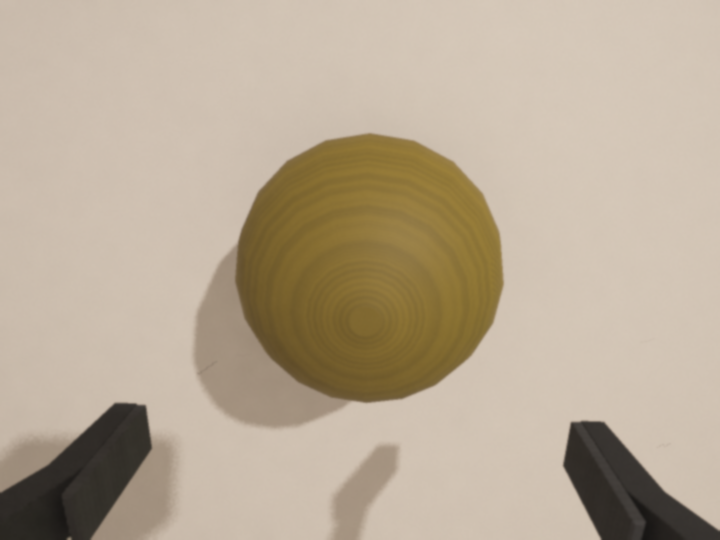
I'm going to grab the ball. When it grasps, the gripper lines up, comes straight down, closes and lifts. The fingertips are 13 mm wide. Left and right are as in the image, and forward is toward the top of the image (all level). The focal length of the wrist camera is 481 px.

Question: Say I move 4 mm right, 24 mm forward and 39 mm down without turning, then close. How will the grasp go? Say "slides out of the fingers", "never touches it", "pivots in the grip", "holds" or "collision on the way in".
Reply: holds
